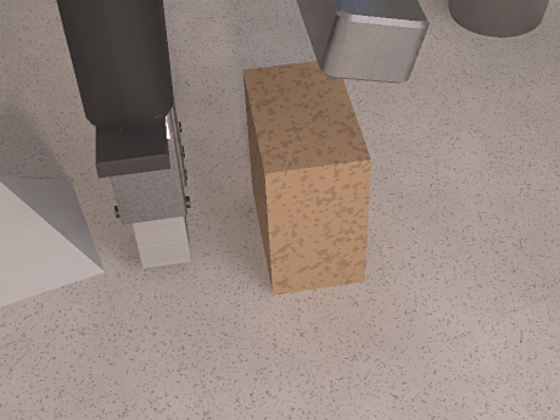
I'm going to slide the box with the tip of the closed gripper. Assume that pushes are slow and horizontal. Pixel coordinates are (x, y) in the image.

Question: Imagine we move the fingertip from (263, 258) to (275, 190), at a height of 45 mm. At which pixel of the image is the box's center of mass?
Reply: (304, 176)

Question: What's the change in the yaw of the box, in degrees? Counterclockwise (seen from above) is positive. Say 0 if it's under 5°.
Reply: -6
